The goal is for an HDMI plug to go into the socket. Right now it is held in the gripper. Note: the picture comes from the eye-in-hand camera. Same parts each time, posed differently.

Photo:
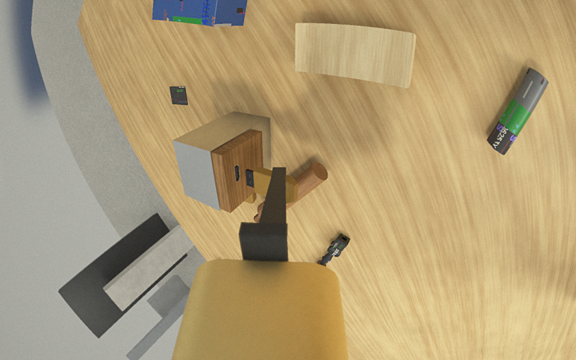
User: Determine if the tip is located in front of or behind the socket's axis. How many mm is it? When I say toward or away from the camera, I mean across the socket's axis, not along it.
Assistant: 0.0 mm
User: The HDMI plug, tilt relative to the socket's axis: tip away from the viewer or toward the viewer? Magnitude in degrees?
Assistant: 0°
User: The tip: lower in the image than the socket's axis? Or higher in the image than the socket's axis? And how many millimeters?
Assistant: 0.0 mm

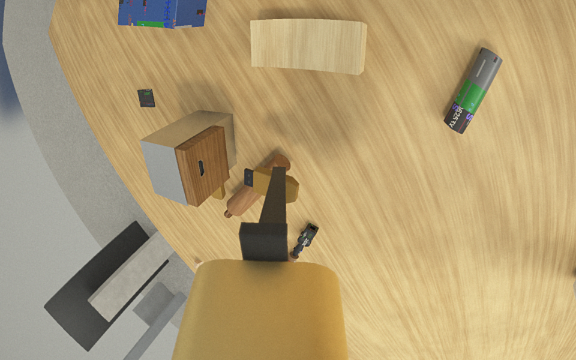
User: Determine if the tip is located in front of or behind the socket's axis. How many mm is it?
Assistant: 3.8 mm behind
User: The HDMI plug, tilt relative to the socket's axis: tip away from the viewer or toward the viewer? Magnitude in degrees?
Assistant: 3° toward
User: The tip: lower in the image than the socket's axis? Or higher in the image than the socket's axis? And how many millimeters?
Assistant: 2.8 mm higher

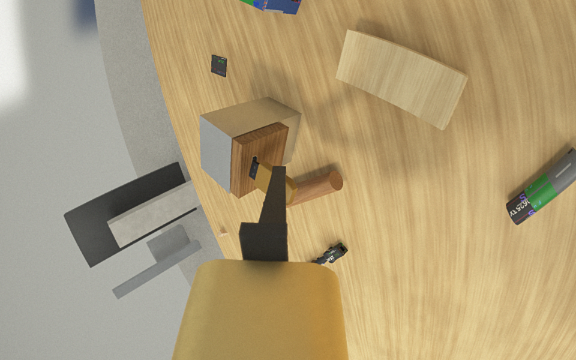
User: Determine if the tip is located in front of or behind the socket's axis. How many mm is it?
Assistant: 3.9 mm in front
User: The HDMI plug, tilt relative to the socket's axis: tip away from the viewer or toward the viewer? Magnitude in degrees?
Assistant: 1° away
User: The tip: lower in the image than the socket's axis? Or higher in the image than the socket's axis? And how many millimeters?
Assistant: 3.7 mm lower

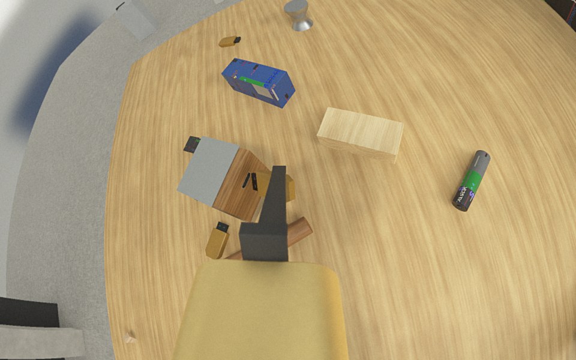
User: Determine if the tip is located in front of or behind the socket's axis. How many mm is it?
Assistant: 8.3 mm in front
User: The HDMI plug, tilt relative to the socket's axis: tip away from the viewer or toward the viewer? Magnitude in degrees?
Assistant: 20° away
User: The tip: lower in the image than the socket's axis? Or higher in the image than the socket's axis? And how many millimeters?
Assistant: 1.8 mm higher

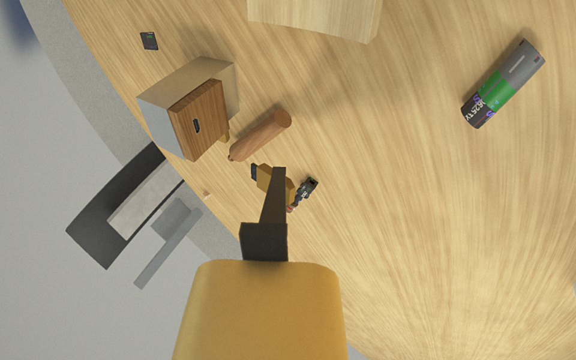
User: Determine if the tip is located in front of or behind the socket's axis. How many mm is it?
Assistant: 22.3 mm behind
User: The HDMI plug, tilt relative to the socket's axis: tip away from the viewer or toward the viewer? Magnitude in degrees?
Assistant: 14° away
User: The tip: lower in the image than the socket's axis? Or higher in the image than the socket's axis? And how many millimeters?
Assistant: 13.9 mm lower
